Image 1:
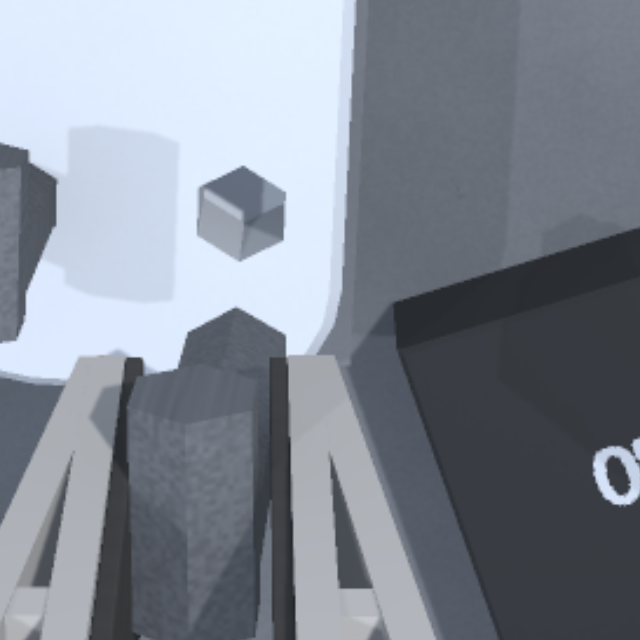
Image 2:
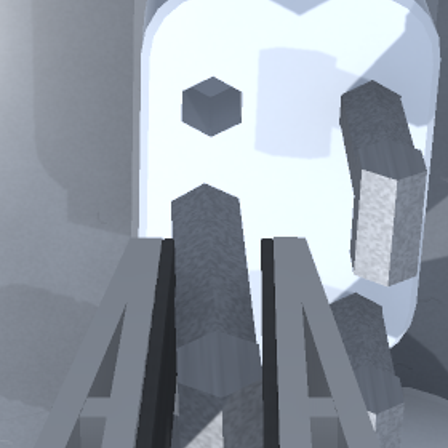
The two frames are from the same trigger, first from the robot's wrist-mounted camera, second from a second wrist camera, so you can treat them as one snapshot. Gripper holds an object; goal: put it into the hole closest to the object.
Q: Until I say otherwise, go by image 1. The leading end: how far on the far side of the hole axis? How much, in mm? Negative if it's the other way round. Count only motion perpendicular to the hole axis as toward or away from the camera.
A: 2.1
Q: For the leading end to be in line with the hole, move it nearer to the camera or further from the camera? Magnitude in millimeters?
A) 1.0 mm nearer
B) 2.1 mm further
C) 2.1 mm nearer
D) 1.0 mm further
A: C
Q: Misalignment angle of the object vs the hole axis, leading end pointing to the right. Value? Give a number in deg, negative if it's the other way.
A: 2
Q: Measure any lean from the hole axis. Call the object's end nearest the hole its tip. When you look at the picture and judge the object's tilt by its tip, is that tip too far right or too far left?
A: The tip is too far right.
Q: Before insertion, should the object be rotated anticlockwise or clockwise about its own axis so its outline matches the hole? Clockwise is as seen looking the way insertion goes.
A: Clockwise
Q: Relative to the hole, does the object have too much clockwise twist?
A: No.
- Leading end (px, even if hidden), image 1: [237, 358]
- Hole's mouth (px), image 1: [241, 213]
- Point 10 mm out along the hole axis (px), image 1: [236, 250]
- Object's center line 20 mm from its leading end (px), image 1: [213, 469]
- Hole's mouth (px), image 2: [211, 106]
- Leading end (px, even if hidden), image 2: [205, 213]
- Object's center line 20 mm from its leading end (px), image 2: [213, 323]
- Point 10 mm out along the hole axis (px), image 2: [212, 144]
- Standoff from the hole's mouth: 29.2 mm
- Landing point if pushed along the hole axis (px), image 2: [204, 93]
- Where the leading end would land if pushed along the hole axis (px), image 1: [251, 236]
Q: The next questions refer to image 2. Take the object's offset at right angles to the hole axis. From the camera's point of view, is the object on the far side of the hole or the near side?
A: The near side
